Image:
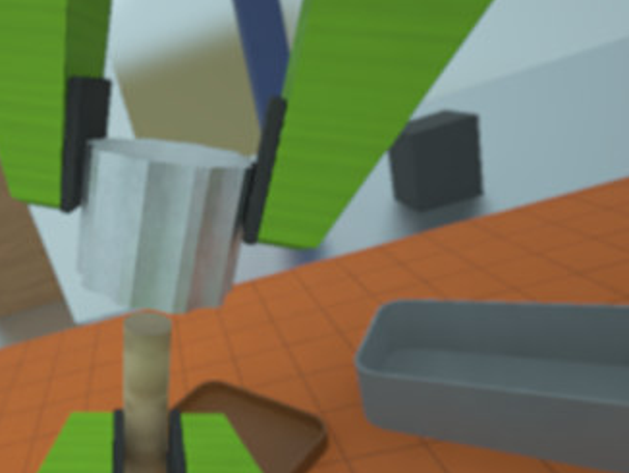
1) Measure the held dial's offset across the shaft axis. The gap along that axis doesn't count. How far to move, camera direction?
4.0 mm away from the camera.
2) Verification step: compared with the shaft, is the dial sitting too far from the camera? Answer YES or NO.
NO
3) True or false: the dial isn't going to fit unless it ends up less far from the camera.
False
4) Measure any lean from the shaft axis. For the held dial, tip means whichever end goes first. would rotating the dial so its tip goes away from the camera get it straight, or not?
yes
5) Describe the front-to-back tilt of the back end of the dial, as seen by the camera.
Leaning away from the camera
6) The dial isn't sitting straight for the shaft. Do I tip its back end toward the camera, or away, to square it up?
Toward
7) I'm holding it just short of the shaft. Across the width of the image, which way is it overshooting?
To the right.
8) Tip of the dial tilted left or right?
Left
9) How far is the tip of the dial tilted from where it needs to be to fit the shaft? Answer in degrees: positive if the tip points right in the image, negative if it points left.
-6.2°
